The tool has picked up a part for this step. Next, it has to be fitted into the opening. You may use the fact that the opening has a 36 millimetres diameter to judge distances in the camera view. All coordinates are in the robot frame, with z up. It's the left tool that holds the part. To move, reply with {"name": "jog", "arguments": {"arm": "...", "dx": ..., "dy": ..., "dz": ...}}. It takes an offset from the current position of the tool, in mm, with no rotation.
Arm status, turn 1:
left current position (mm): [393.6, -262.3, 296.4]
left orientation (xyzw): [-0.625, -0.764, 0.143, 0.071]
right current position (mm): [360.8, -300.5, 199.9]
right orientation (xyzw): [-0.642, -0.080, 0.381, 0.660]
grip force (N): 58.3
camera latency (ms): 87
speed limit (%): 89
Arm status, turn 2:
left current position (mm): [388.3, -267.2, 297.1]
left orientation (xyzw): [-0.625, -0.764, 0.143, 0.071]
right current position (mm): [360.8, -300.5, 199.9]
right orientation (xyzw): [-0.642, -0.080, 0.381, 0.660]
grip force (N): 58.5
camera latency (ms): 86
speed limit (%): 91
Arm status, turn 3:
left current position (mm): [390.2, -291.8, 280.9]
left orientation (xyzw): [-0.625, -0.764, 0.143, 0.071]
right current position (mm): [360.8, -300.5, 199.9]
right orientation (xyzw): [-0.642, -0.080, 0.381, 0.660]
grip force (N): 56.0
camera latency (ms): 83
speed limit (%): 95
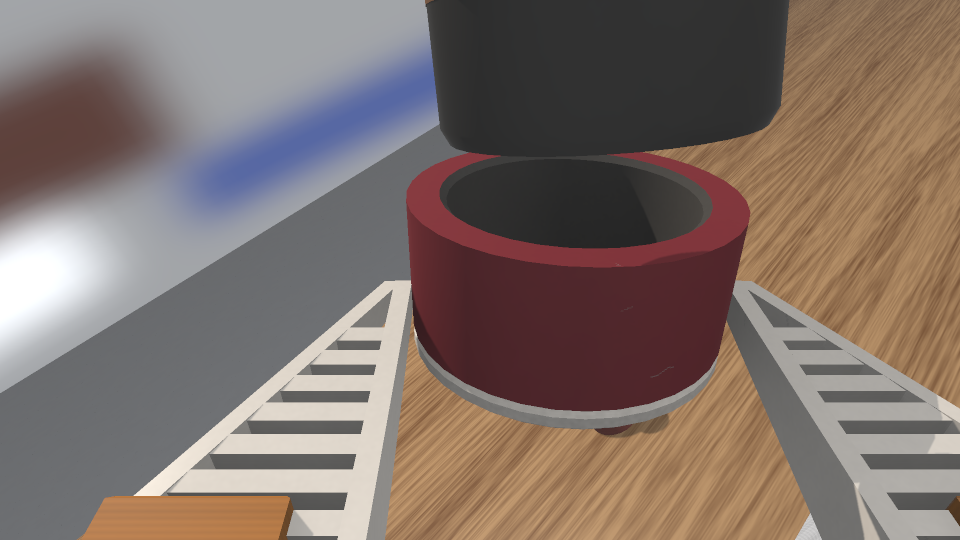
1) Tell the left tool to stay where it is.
{"name": "jog", "arguments": {"arm": "left", "dx": 0.0, "dy": 0.0, "dz": 0.0}}

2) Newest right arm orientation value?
[-0.642, -0.080, 0.381, 0.660]
